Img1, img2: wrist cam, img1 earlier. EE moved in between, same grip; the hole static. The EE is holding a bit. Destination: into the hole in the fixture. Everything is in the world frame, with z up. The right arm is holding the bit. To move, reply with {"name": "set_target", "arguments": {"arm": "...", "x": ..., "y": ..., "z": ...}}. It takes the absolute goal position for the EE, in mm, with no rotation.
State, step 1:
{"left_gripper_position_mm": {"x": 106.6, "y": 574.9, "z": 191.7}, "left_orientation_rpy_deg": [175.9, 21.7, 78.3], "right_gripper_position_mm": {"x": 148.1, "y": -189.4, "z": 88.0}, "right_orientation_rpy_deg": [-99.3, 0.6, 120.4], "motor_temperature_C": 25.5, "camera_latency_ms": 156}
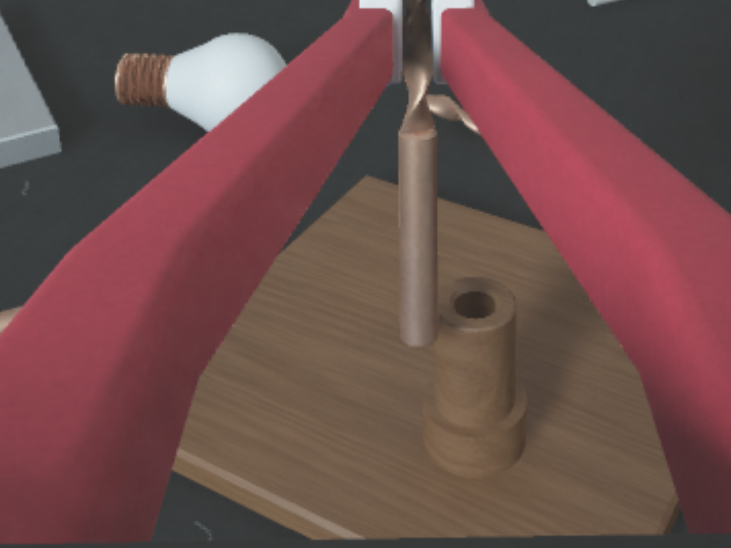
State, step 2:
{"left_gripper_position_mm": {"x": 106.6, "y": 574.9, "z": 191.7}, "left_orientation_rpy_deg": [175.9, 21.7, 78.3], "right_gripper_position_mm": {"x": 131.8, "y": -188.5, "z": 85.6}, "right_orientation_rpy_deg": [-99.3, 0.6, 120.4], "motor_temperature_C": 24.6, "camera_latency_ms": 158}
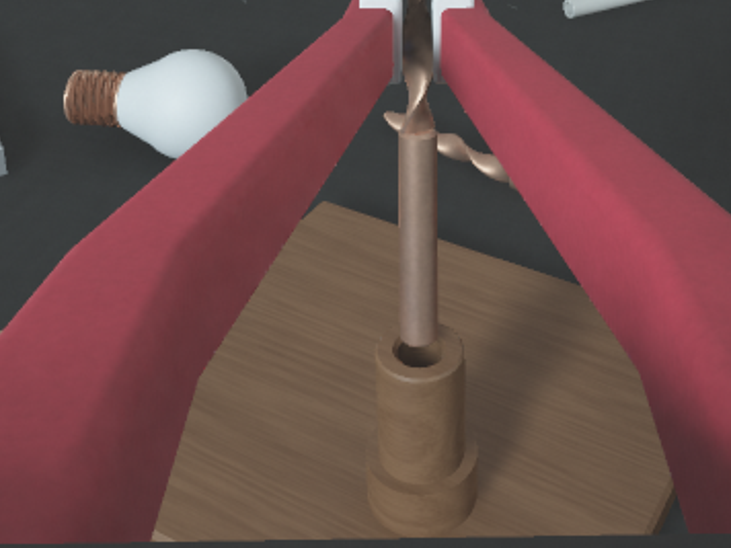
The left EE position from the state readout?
{"x": 106.6, "y": 574.9, "z": 191.7}
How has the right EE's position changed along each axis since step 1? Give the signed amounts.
{"x": -16.3, "y": 0.9, "z": -2.4}
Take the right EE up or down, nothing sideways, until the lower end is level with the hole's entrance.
{"name": "set_target", "arguments": {"arm": "right", "x": 131.8, "y": -188.5, "z": 85.1}}
